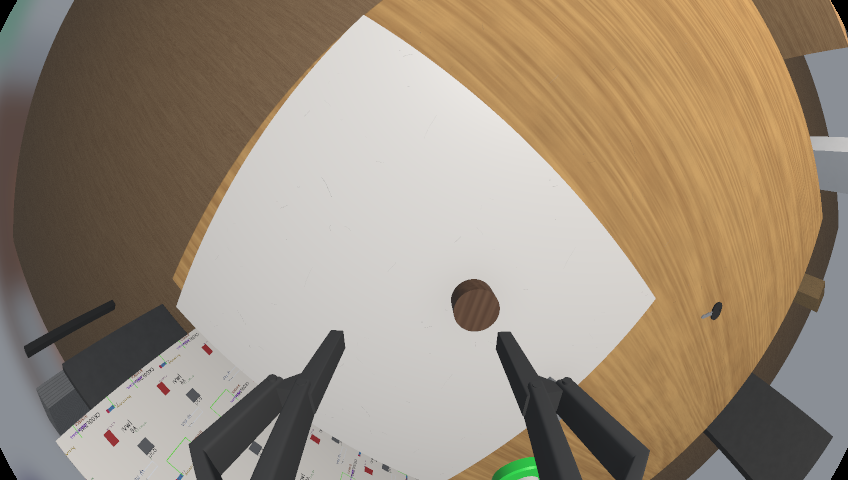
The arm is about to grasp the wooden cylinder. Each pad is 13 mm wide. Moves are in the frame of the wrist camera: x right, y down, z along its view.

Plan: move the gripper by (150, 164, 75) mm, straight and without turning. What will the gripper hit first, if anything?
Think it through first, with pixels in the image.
Path of the gripper's tip: (420, 342) to (559, 446)
Height above the table: 95 mm to 53 mm
Nothing is in the way.
Answer: Nothing

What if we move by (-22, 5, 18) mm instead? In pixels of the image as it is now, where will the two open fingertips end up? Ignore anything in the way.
(320, 335) and (456, 340)

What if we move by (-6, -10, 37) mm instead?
(348, 310) and (476, 311)

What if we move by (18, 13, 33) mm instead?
(381, 342) and (509, 340)

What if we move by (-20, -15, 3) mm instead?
(313, 313) and (463, 317)

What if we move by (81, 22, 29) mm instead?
(469, 356) and (583, 346)

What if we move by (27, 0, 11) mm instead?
(391, 336) and (532, 332)

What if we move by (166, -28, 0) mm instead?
(602, 289) and (686, 281)

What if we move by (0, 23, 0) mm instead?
(347, 373) and (494, 375)
